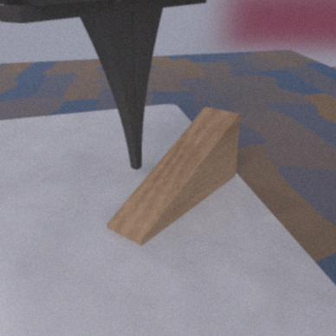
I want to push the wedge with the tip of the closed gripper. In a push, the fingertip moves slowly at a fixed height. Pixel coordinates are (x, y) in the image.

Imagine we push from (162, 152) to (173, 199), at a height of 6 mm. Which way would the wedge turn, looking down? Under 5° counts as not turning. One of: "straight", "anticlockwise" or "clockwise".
anticlockwise
